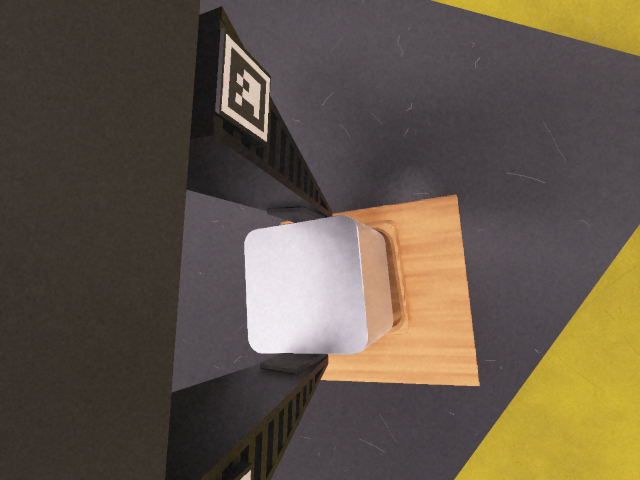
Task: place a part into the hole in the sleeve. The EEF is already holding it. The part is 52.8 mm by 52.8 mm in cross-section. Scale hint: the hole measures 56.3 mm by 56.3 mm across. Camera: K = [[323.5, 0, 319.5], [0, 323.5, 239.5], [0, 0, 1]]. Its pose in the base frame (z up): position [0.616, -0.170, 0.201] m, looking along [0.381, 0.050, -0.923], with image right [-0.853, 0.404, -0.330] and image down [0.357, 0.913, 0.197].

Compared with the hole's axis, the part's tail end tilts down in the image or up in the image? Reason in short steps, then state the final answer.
Leading end at (340, 283)
30 mm back along its center line: (318, 285)
If it were straight, that would be at (322, 305)
The difference has a component of 18.1 px up in the image
At about 2.07 px/mm, that's 18.1 / 2.07 = 8.7 mm
Its tail end leans asin(8.7 / 30) = 17° that way, so its leading end points down in the image
So: up
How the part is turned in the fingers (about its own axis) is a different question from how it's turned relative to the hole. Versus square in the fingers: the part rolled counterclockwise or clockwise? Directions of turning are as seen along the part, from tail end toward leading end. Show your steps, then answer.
Across its leading end, its midline runs from (336, 235) to (344, 334)
Square in the fingers, that would run from (341, 235) to (339, 333)
So it's rolled about 7° counterclockwise
So: counterclockwise
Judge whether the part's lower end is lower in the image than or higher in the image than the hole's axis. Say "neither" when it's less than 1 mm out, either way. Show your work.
Leading end at (340, 283), hole at (345, 284)
Gap along the axis ≈ 9.1 mm
Pushed straight in, it lands at (345, 278)
Its miss has a component of 5.3 px up in the image
Scale that way ≈ 1.68 px/mm
Offset = 5.3 / 1.68 = 3.2 mm
So: higher
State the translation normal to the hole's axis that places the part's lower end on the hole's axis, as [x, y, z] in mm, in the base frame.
[1.0, 3.0, 0.0]
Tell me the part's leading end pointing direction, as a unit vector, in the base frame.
[0.04, 0.30, -0.95]
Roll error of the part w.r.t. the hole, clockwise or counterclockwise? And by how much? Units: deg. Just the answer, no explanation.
counterclockwise, 1°
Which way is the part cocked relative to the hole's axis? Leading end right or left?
right
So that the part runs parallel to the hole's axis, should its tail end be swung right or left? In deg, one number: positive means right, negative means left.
5
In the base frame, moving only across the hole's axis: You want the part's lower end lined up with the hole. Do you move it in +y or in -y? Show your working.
Move right ≈ 0.4 mm, along [-0.90, 0.43, 0.00]
Move down in the image ≈ 3.2 mm, along [0.43, 0.90, 0.00]
y: 0.4 × 0.43 + 3.2 × 0.9 = 3.1 mm
So: +y
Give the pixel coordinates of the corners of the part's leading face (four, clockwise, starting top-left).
(294, 241), (383, 229), (394, 333), (300, 334)
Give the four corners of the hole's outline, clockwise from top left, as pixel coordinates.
(291, 241), (387, 229), (403, 329), (309, 331)
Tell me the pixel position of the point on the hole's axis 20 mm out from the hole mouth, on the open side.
(335, 296)
